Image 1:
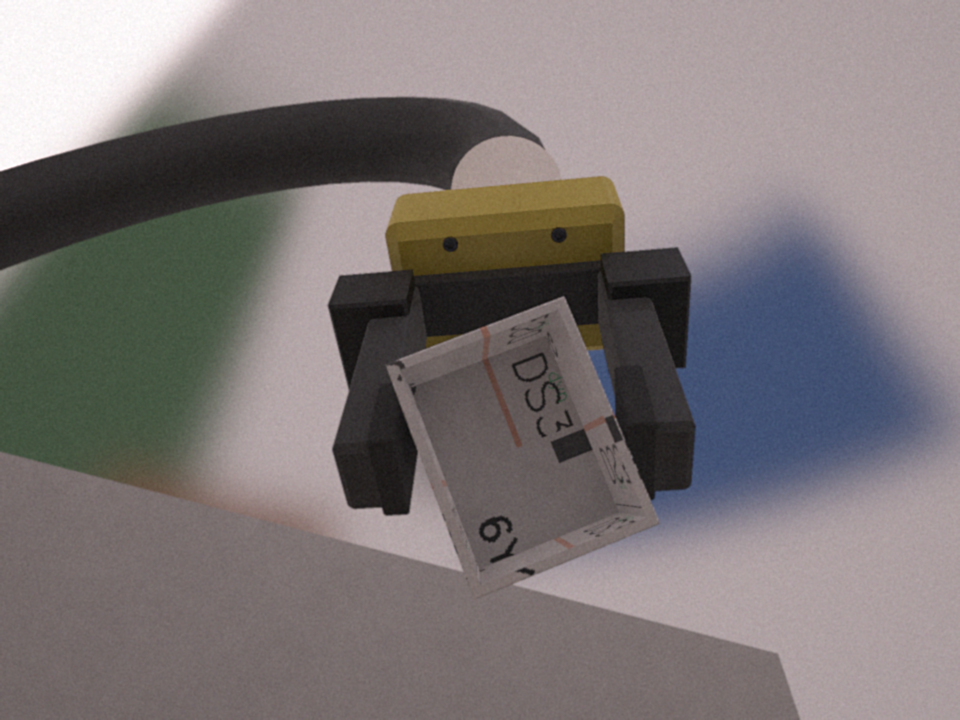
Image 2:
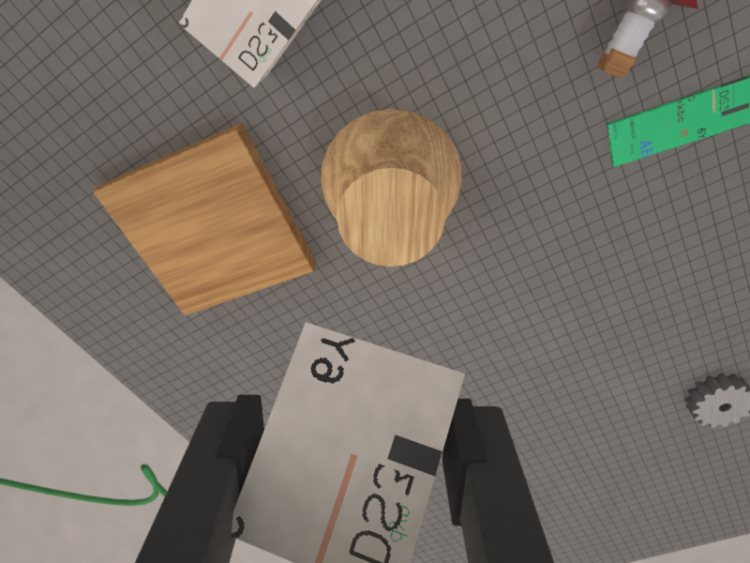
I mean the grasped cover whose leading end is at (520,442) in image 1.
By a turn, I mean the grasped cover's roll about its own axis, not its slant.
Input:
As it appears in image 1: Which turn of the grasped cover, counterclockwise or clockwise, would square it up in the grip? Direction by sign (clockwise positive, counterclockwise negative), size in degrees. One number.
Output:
18.0

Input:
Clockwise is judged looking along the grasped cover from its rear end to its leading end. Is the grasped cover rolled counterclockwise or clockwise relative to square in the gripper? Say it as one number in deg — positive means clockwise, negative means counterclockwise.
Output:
18.0

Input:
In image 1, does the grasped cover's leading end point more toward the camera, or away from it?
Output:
Toward

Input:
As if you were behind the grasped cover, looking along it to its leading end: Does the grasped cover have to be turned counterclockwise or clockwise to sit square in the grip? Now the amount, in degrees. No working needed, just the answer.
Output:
18.0 degrees counterclockwise

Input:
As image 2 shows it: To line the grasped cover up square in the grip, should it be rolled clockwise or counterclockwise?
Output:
Counterclockwise
